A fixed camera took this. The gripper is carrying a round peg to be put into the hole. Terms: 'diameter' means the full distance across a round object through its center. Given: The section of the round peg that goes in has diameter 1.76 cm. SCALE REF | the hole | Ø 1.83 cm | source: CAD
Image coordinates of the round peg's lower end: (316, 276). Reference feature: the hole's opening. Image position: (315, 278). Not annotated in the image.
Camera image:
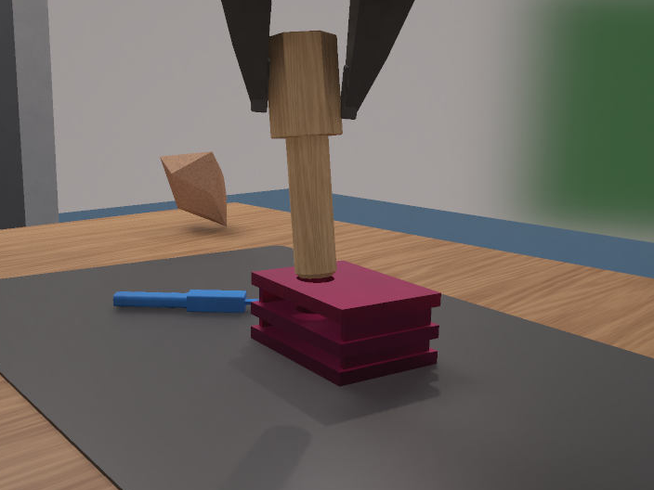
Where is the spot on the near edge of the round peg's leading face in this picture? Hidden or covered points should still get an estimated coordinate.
(316, 278)
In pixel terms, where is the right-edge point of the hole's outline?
(334, 278)
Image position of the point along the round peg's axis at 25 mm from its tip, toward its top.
(312, 216)
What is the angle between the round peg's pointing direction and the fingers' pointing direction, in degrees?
17
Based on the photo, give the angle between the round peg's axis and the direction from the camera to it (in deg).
82
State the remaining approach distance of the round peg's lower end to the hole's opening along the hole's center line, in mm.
12.2 mm
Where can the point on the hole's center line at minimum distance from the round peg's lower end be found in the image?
(316, 253)
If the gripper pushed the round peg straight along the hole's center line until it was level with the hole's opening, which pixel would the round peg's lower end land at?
(315, 304)
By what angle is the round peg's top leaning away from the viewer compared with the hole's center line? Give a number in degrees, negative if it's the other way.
+5
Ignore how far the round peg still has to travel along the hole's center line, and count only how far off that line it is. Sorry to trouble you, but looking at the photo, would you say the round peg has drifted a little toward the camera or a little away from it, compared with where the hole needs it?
toward
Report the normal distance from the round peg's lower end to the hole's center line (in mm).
45.7
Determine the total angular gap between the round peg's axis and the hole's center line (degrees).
7
